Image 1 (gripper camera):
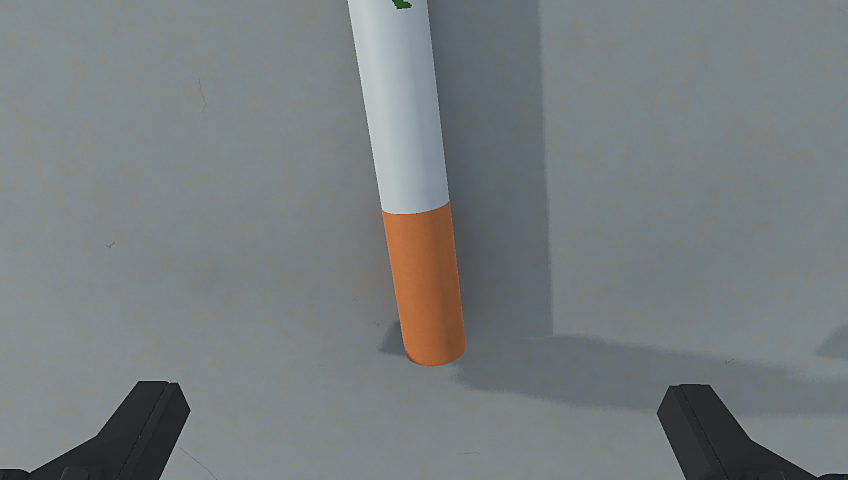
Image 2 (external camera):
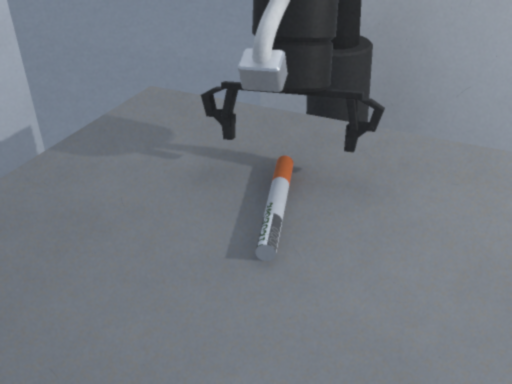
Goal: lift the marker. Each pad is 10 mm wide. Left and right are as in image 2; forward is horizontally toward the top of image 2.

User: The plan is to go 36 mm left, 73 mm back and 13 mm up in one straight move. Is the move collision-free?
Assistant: Yes
